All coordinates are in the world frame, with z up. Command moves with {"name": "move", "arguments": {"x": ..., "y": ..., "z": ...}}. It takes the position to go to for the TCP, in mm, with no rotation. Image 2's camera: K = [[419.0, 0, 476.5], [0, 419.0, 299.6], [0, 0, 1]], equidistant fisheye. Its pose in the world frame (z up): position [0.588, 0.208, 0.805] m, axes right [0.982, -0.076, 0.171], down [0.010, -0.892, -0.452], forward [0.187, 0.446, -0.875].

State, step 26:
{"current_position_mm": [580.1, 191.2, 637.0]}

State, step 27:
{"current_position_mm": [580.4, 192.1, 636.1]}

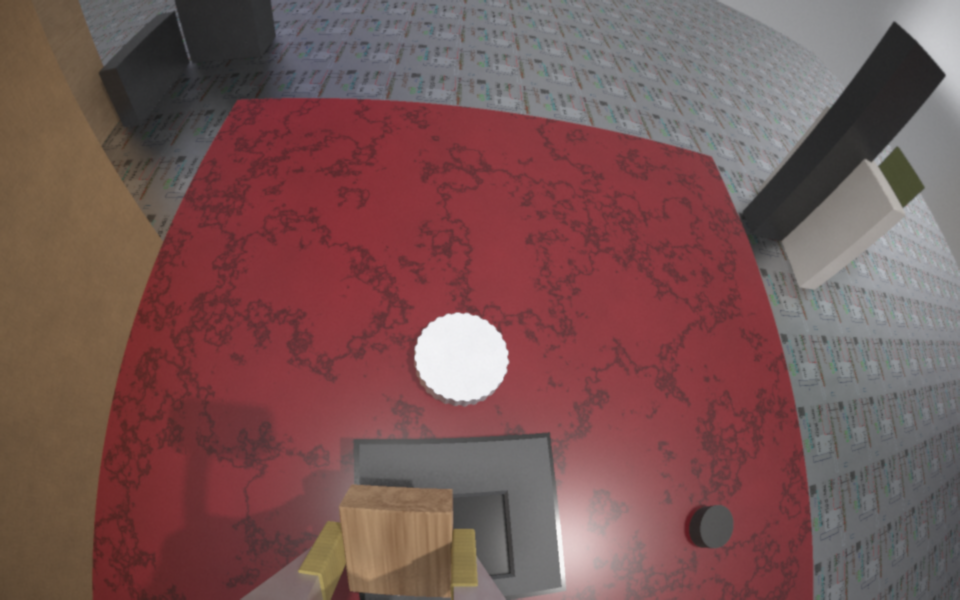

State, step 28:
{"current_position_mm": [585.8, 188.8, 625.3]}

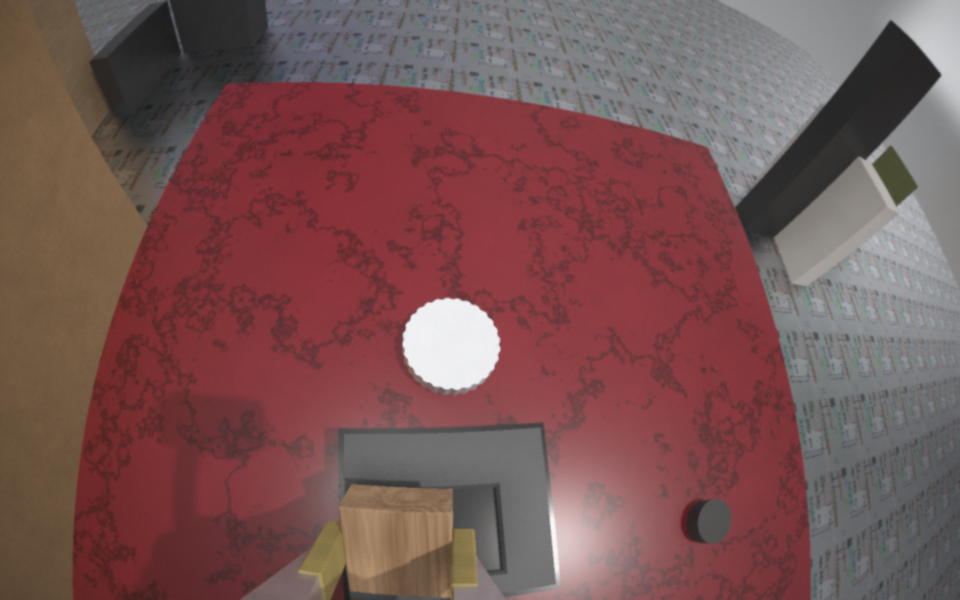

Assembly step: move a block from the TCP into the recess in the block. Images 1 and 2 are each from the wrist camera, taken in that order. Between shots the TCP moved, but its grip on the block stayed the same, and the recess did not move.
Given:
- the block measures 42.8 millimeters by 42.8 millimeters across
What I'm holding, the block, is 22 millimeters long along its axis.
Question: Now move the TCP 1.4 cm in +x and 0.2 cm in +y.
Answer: {"name": "move", "arguments": {"x": 599.8, "y": 190.8, "z": 625.3}}
